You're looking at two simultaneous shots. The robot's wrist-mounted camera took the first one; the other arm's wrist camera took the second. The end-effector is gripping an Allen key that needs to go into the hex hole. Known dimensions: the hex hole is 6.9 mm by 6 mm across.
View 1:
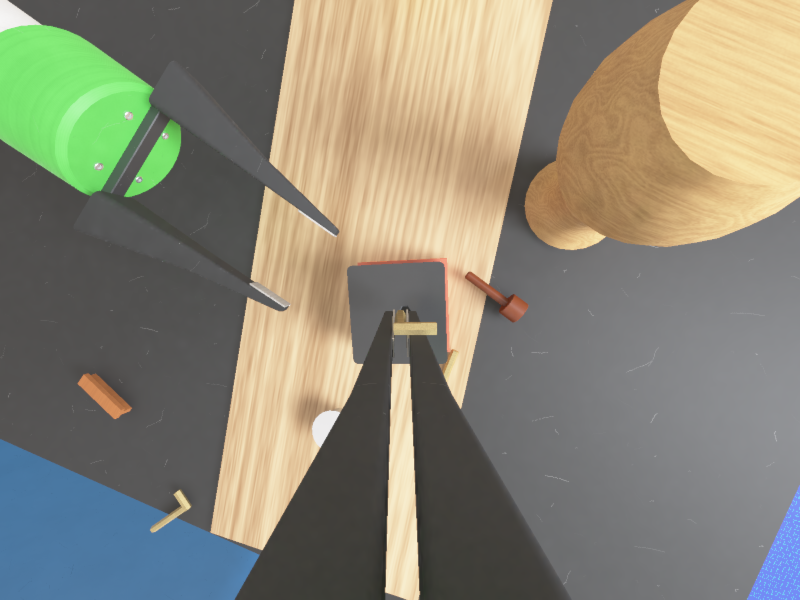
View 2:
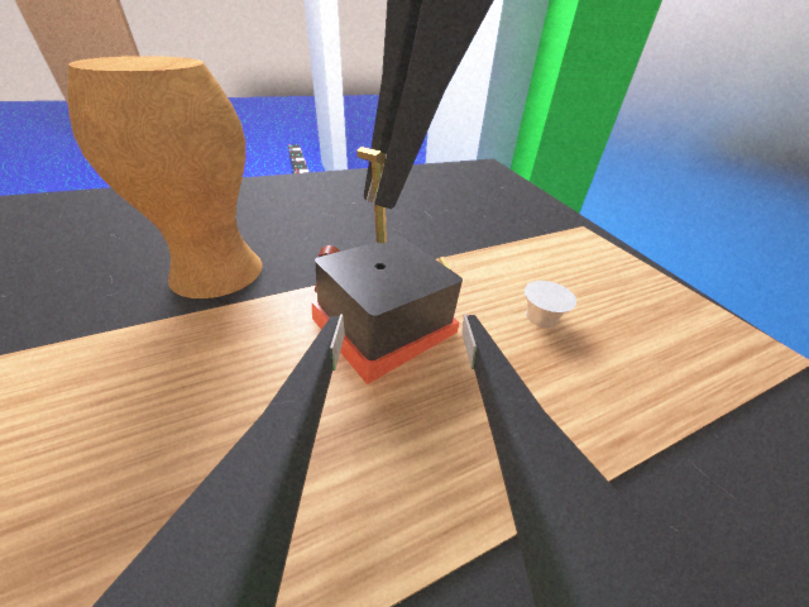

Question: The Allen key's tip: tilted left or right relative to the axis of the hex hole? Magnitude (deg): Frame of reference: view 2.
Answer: Right, 6°

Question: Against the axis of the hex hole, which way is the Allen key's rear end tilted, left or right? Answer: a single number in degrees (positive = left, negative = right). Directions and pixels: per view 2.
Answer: 6

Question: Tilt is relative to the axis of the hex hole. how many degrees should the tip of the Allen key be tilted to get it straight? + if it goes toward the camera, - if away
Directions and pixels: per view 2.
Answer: -6°
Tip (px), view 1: [400, 314]
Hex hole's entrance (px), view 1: [405, 310]
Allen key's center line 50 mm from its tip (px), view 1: [400, 329]
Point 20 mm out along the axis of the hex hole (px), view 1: [400, 316]
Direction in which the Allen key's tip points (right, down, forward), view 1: [0.00, -0.09, 1.00]
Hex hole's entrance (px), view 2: [380, 266]
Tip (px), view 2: [381, 242]
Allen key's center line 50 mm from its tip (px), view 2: [377, 152]
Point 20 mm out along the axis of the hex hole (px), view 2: [382, 237]
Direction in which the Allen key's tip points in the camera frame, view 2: [0.01, 0.85, 0.53]
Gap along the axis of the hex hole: 17.6 mm
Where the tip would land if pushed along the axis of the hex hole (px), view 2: [379, 266]
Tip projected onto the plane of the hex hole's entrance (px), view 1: [404, 309]
